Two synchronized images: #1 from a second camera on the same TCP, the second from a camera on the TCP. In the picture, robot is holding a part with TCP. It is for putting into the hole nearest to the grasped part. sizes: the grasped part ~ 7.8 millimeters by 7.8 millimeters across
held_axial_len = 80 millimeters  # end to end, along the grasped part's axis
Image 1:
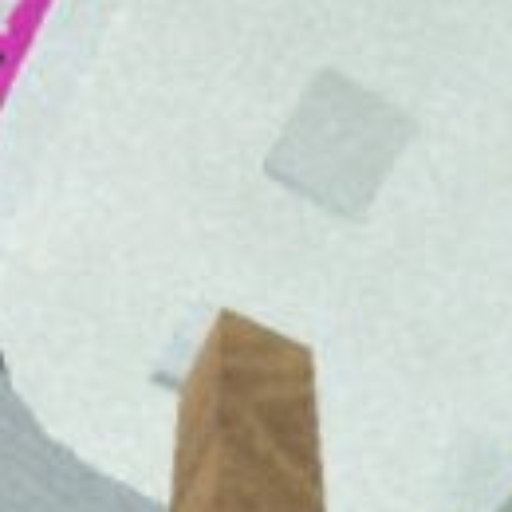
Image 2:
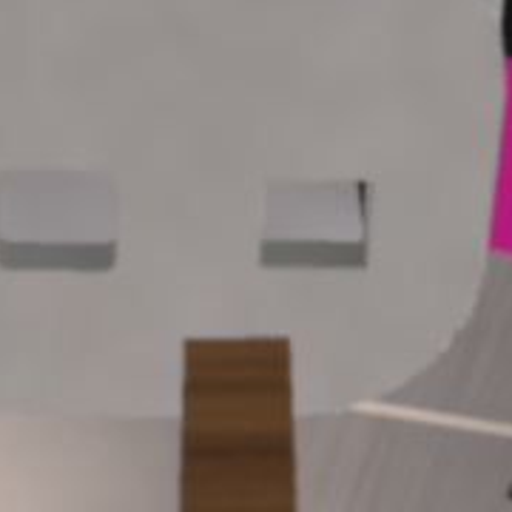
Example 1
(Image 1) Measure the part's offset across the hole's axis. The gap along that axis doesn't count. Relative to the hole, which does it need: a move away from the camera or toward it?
away

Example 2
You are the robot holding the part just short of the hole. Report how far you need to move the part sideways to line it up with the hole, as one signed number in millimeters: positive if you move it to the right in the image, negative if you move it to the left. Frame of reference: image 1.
-2.4 mm

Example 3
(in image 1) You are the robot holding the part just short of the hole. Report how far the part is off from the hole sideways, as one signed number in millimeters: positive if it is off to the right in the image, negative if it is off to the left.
+2.4 mm
